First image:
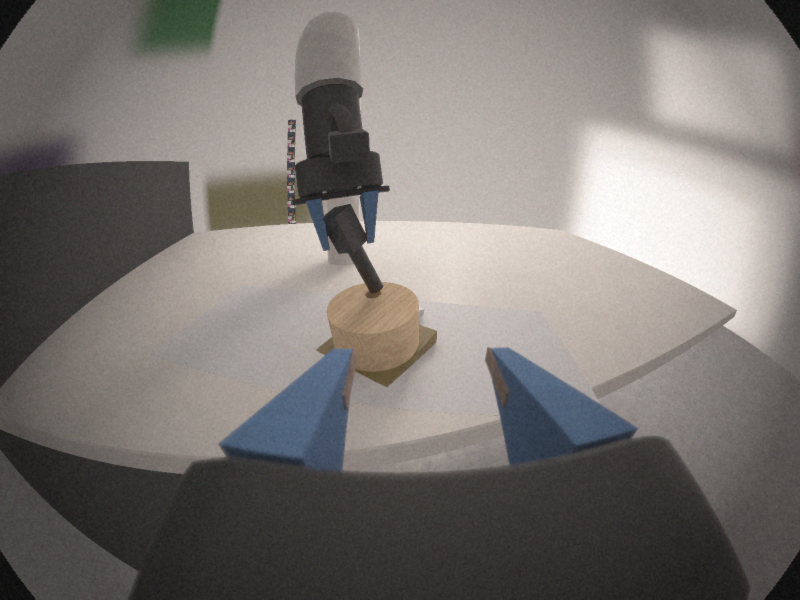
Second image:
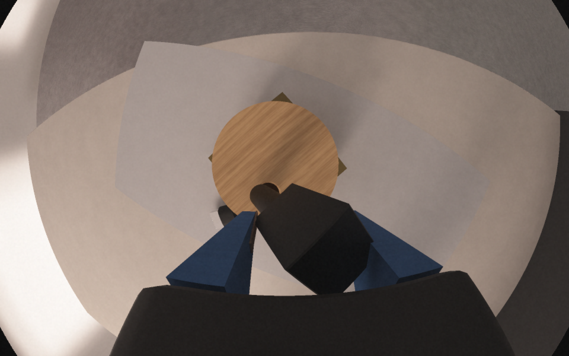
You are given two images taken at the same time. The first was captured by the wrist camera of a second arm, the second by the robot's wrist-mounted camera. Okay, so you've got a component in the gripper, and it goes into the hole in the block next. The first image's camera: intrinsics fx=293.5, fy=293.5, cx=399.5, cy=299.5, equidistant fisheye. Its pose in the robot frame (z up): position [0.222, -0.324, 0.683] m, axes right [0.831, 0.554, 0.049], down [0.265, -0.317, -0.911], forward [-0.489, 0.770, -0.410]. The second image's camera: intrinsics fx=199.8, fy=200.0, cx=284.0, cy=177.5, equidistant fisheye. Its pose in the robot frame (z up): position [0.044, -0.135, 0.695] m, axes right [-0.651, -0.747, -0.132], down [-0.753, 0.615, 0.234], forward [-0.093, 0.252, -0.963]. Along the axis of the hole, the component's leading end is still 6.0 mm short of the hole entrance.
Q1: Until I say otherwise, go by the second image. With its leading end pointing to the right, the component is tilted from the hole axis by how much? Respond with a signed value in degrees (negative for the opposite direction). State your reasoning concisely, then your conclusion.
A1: Leading end at [260, 195]
50 mm back along its center line: [282, 214]
If it were straight, that would be at [249, 215]
The difference has a component of 32.5 px to the right
At about 1.92 px/mm, that's 32.5 / 1.92 = 16.9 mm
Its tail end leans asin(16.9 / 50) = 20° that way, so its leading end points to the left
So: -20
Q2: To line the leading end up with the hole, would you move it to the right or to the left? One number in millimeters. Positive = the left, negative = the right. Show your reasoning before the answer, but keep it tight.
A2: Leading end at [260, 195], hole at [268, 193]
Gap along the axis ≈ 6.0 mm
Pushed straight in, it lands at [261, 194]
Its miss has a component of 6.3 px to the left
Scale that way ≈ 1.26 px/mm
Offset = 6.3 / 1.26 = 5.0 mm
So: -5.0
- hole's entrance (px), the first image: [372, 293]
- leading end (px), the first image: [376, 288]
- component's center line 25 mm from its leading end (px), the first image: [367, 271]
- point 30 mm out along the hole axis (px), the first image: [370, 270]
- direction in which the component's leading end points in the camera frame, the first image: [0.37, 0.73, 0.58]
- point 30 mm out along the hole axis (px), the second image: [264, 203]
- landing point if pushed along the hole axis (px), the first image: [376, 292]
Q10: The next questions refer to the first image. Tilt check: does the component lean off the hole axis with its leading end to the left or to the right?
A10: right
